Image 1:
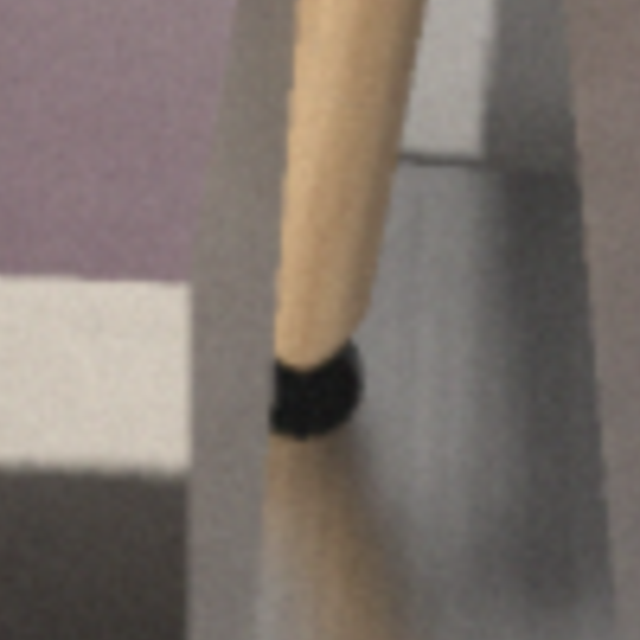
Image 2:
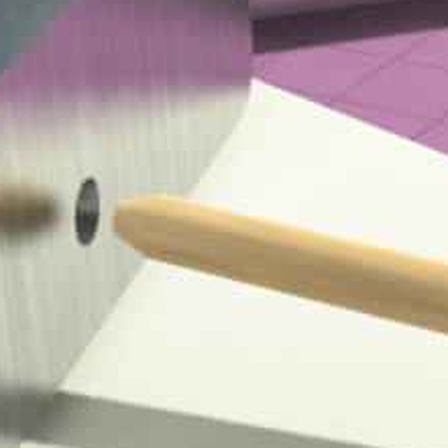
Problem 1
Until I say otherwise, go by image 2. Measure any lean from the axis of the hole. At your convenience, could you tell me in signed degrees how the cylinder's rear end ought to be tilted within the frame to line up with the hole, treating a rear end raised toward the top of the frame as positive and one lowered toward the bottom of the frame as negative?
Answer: +7°

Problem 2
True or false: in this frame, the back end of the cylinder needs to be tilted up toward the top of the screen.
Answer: True

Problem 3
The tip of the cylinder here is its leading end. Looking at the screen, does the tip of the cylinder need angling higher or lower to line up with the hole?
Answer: Lower

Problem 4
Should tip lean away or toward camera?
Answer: toward
